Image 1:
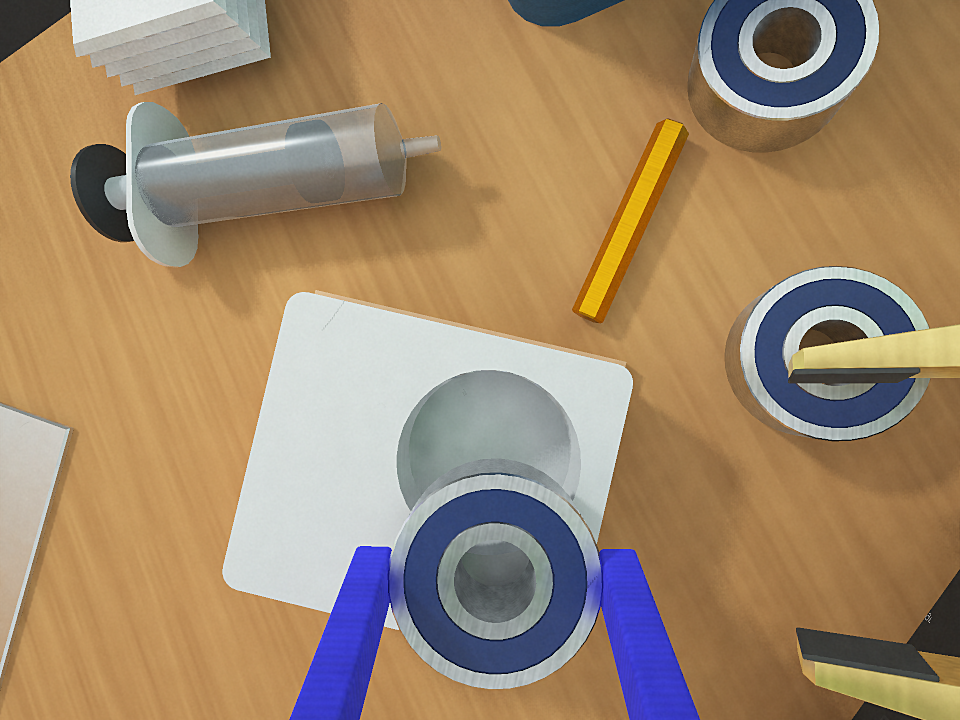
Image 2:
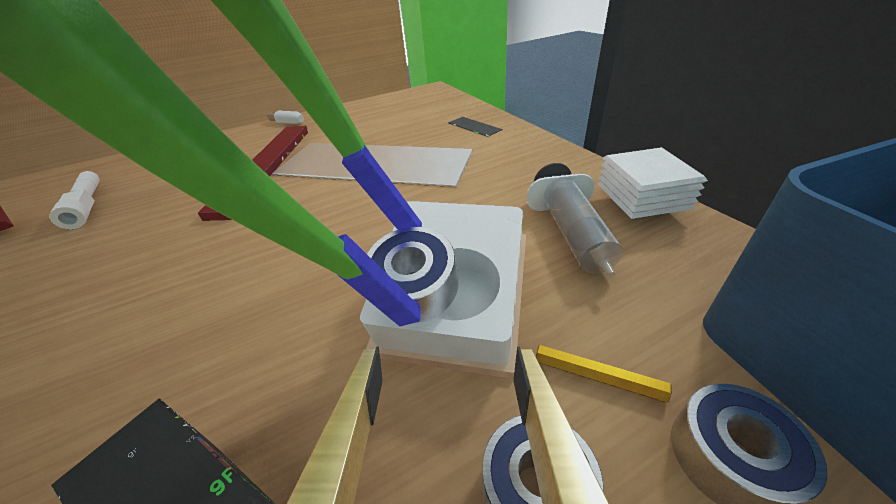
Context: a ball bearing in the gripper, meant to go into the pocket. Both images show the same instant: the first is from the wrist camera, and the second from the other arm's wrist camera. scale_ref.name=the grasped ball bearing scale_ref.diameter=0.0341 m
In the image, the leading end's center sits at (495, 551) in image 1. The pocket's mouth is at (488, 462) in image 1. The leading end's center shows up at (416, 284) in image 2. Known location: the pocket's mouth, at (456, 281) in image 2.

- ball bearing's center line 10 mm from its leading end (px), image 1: (495, 569)
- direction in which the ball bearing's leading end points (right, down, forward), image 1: [0.02, 0.02, 1.00]
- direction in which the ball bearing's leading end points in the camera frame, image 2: [0.11, 0.63, 0.77]
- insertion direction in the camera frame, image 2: [0.11, 0.63, 0.77]
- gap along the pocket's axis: 2.5 mm
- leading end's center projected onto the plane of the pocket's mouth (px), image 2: (417, 287)
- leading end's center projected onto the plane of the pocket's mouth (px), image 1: (495, 547)
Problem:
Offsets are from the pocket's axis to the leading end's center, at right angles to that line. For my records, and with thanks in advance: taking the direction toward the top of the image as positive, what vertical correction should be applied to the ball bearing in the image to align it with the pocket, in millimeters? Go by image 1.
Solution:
+16.0 mm
